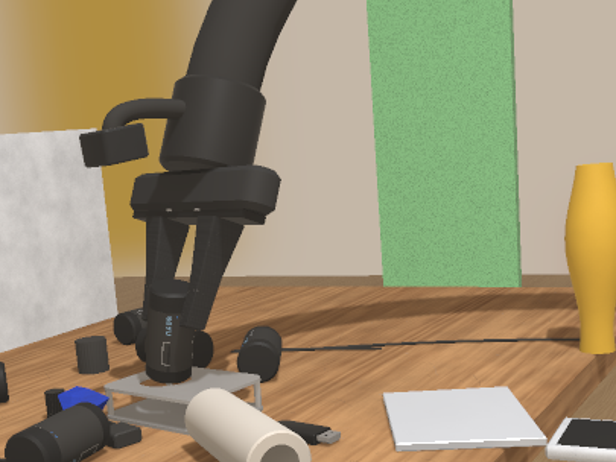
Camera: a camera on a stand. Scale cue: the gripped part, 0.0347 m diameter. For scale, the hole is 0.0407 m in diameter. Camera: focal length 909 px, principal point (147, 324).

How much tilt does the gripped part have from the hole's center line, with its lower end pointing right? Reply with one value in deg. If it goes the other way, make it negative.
-8
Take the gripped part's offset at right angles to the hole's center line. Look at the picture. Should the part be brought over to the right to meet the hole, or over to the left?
left
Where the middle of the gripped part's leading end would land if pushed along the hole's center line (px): (168, 380)
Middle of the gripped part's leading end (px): (168, 374)
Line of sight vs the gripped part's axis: 63 degrees
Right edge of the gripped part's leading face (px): (188, 375)
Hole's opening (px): (165, 379)
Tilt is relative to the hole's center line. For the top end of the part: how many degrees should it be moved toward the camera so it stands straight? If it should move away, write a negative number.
-13°
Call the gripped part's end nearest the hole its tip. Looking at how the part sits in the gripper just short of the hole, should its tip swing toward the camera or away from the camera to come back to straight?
Its tip should swing 13° toward the camera.
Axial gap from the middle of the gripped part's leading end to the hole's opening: 4.2 mm
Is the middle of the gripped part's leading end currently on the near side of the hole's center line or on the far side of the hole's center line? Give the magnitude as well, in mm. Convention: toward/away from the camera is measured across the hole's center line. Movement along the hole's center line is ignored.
Hard to tell from this view: probably between 6.0 mm to the near side and 14.0 mm to the far side. A closer look or another angle would help.
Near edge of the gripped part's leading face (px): (168, 384)
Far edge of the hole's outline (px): (165, 373)
